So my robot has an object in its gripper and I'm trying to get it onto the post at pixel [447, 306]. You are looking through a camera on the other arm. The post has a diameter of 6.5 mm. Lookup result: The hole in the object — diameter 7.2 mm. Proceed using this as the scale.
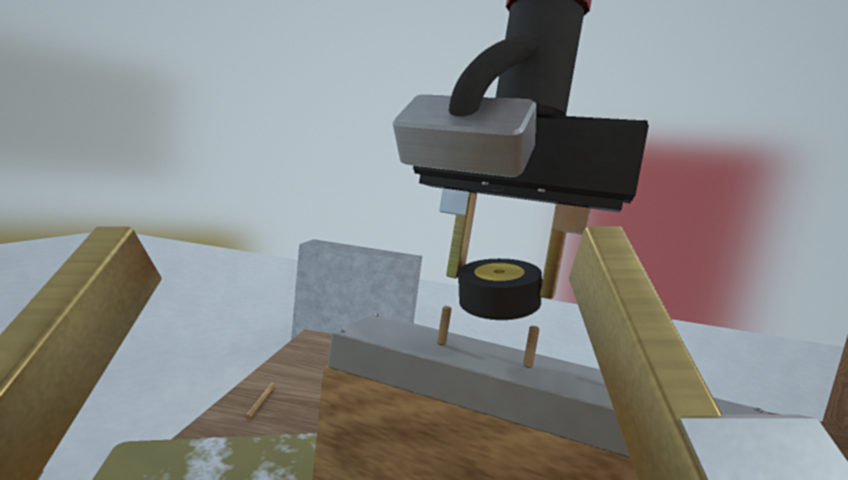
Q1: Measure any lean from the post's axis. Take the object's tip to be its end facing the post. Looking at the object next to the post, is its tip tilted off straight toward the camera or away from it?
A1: Its tip is tilted off away from the camera.
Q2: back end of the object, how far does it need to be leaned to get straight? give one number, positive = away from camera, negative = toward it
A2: +14°
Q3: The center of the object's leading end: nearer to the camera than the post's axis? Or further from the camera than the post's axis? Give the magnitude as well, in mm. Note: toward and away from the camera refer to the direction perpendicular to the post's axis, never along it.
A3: Hard to tell from this view: probably between 15.0 mm nearer and 2.0 mm nearer. A closer look or another angle would help.
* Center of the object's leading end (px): [499, 302]
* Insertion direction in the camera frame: [-0.16, 0.99, 0.07]
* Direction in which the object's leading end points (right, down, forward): [0.06, 0.96, 0.28]
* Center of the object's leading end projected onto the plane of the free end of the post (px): [496, 318]
